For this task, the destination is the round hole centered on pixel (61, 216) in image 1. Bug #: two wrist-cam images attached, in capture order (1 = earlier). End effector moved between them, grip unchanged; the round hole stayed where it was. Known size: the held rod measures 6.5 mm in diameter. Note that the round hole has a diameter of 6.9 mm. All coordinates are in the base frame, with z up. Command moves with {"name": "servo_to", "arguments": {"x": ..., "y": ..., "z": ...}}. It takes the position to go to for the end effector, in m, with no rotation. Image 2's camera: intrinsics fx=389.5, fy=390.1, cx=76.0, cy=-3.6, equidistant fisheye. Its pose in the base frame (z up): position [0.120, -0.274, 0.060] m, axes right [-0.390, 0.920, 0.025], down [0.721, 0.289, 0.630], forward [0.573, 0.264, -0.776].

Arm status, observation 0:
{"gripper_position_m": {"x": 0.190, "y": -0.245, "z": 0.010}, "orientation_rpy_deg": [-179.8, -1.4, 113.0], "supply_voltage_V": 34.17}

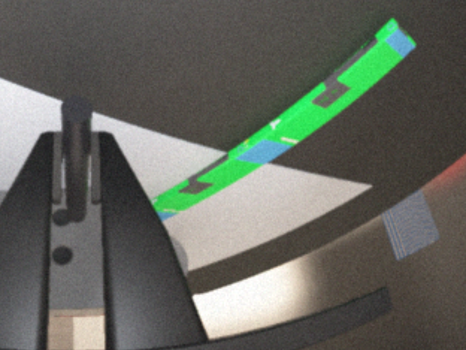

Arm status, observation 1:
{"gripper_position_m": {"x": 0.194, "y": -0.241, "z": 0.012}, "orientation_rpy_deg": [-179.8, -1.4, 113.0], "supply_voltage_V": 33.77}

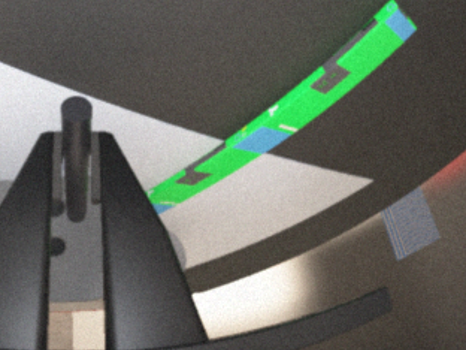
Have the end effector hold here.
{"name": "servo_to", "arguments": {"x": 0.194, "y": -0.241, "z": 0.012}}
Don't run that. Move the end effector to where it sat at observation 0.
{"name": "servo_to", "arguments": {"x": 0.190, "y": -0.245, "z": 0.010}}
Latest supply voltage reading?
33.77 V
